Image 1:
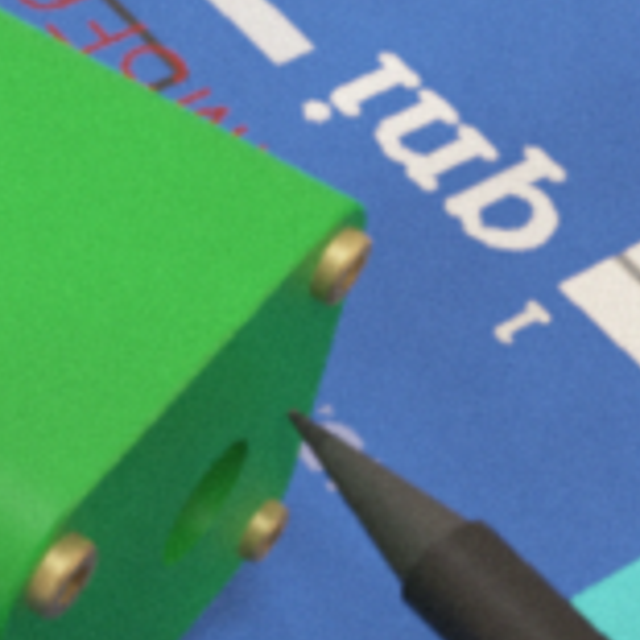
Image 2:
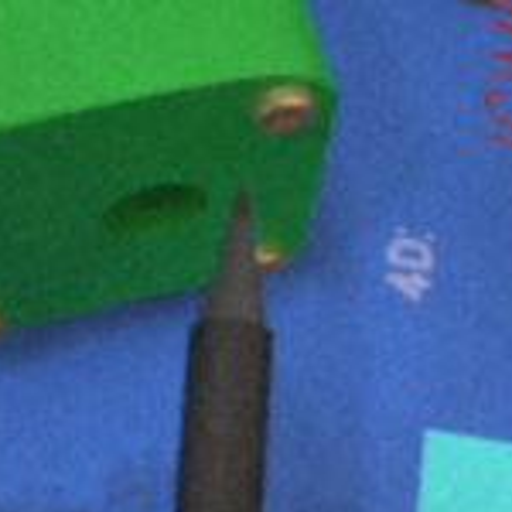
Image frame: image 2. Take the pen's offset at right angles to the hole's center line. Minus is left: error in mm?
8.8 mm

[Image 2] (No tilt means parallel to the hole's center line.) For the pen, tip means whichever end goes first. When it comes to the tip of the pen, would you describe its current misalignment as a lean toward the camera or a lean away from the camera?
Away

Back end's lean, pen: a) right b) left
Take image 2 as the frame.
b

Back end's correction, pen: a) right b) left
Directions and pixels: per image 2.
a

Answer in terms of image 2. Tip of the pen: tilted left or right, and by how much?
Right by 17°

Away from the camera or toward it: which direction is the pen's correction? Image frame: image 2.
Away from the camera.

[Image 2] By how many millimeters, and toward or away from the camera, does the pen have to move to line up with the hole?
2.6 mm away from the camera.
